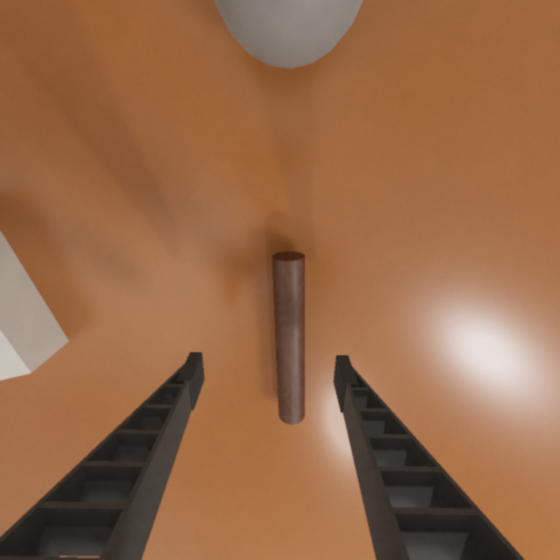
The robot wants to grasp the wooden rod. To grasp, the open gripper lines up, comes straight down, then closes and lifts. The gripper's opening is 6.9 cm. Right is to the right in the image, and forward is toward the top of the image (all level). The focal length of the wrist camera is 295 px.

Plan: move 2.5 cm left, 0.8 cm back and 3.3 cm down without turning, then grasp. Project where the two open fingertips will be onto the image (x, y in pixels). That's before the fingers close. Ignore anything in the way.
(178, 342) and (285, 344)

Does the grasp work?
No.
